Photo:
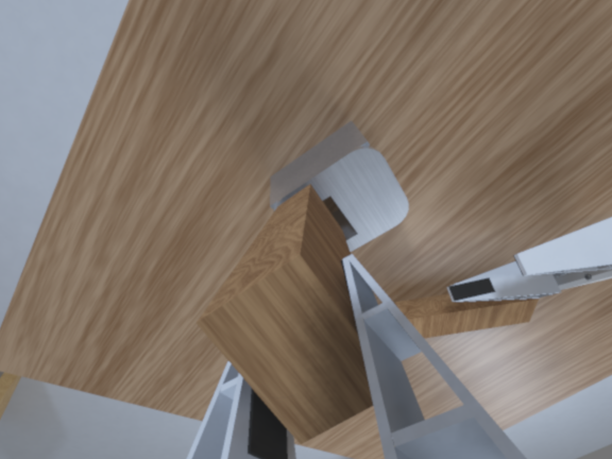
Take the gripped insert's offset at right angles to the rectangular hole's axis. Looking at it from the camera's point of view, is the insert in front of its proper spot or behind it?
front

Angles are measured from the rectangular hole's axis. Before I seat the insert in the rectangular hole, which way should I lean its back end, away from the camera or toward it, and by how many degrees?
Away from the camera, by 20 degrees.

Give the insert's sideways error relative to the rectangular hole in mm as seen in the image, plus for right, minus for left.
-10.7 mm

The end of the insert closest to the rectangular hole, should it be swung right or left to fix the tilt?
It should be swung left.

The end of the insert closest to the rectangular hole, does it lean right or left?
It leans right.

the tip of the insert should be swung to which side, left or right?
left
